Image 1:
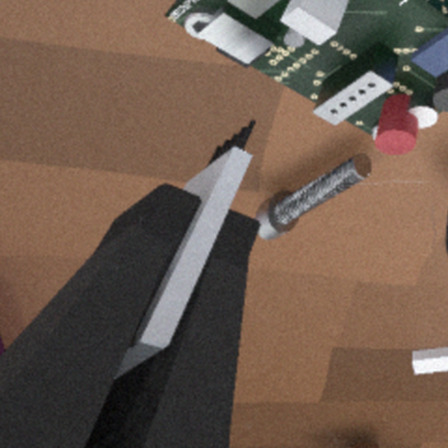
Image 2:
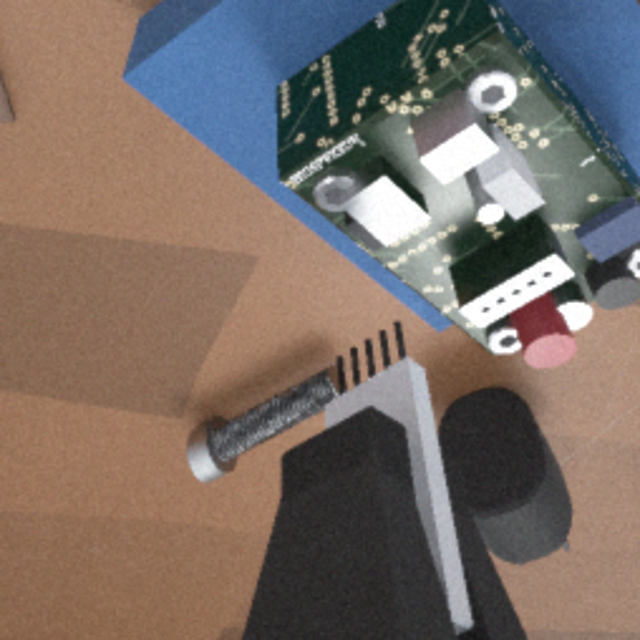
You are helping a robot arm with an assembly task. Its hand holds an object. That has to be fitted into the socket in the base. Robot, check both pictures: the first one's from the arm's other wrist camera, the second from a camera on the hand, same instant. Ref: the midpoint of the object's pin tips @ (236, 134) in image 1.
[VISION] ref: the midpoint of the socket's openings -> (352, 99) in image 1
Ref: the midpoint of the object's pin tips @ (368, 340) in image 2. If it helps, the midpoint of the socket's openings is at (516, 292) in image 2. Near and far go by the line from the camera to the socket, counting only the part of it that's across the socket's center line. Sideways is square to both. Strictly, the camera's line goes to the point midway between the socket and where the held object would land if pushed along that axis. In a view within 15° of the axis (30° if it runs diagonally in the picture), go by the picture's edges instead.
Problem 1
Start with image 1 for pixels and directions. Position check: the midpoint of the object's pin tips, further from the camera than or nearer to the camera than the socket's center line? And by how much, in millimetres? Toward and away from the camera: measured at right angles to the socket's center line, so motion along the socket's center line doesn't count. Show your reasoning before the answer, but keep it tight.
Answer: Image 1: leading end at (236, 134), socket at (352, 99)
Image 2: leading end at (368, 340), socket at (516, 292)
Let g be the gap along the axis, d the offset away from image 1's camera, and s the offset to the right in image 1
s ≈ -16.9 mm
In image 1 it looks 8.5 mm out along the axis: 0.81 g + 0.59 d + 0.05 s = 8.5
In image 2 it looks -21.1 mm across the axis (right is positive): -0.71 d + 0.7 s = -21.1
Solving: g = 2.0 mm, d = 13.1 mm
So: further, 13.1 mm
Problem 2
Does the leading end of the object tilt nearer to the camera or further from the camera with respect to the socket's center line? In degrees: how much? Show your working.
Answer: If it were straight, the object would be seen about 58° from end-on
It's seen about 59° from end-on
Its back end leans 59 - 58 = 1° further from the camera, so its leading end points nearer to the camera
So: nearer, 1°
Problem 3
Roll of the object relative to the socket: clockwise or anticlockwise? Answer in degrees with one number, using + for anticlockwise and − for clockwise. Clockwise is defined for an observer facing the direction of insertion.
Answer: 2
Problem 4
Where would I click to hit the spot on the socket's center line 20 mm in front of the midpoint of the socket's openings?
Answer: (318, 215)
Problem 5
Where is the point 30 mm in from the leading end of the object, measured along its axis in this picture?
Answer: (129, 351)
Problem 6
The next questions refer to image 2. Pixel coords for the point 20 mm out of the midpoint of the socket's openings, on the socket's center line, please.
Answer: (572, 449)
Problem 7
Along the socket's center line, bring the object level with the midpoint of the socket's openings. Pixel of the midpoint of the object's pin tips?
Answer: (366, 325)
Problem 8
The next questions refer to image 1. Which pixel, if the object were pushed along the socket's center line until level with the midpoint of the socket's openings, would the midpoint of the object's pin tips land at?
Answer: (241, 123)
